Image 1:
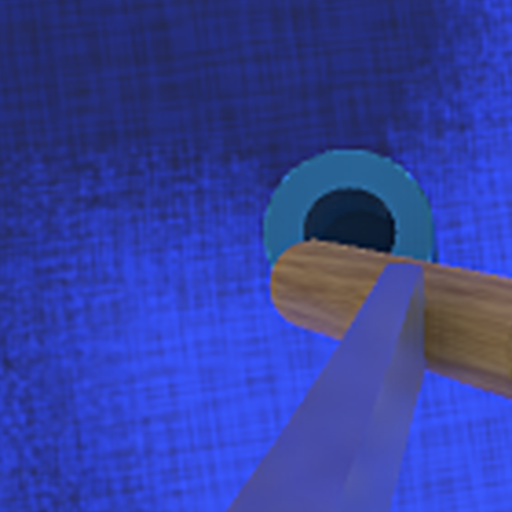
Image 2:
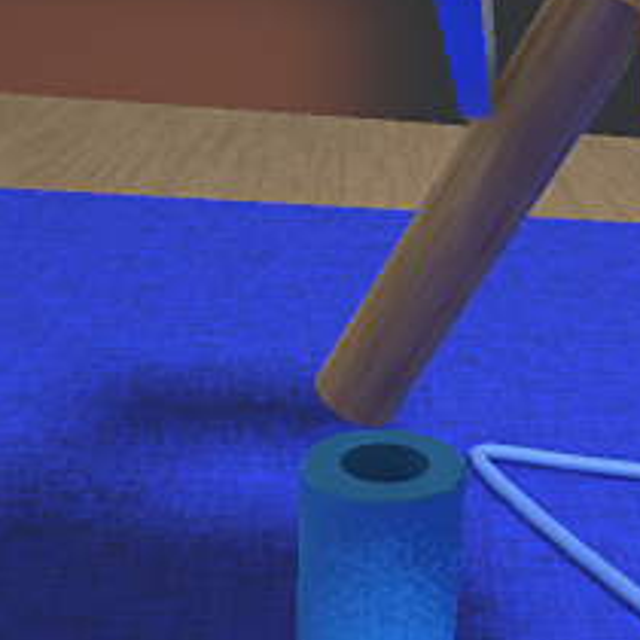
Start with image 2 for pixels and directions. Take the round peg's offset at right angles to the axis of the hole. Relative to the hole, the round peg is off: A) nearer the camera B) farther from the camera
A
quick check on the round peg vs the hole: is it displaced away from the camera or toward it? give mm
toward the camera, 8 mm
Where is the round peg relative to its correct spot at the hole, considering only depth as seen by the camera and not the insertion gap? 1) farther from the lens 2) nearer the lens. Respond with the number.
2
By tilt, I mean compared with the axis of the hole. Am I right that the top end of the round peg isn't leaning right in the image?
No
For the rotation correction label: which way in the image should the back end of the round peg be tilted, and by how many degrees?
Left, 24.8°
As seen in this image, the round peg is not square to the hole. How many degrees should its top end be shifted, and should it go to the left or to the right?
24.8 degrees, to the left
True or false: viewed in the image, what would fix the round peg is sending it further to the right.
True
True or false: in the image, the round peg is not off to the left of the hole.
False
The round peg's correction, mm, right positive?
4 mm
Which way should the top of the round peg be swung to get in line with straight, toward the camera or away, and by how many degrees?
Away from the camera, 14.2°
